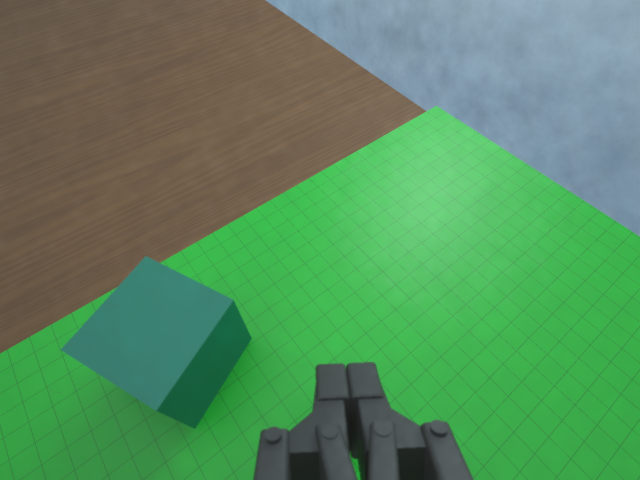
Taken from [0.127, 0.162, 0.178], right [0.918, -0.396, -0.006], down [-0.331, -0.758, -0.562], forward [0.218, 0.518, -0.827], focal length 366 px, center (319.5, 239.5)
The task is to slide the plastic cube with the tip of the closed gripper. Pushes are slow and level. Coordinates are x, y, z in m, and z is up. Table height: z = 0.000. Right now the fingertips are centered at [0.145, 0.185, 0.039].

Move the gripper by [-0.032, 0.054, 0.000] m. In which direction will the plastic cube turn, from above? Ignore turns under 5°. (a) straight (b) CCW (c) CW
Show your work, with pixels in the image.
The push goes from [345, 392] to [220, 298].
In the image, it goes mostly left.
The center of mass is at [170, 343]. Projected to the push's height, it's at [156, 329].
The push's line passes above the center of mass.
Pushing left, above the center of mass, turns it counterclockwise.
Answer: b

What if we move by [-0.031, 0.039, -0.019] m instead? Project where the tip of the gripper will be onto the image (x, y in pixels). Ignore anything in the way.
[242, 345]

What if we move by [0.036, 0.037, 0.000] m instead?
[385, 274]
